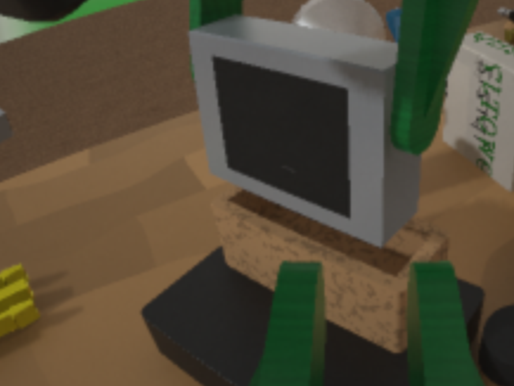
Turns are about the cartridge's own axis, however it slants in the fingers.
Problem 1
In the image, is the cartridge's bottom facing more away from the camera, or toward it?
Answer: Away

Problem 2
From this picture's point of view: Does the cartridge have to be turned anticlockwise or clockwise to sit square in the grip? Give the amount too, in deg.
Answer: 0°
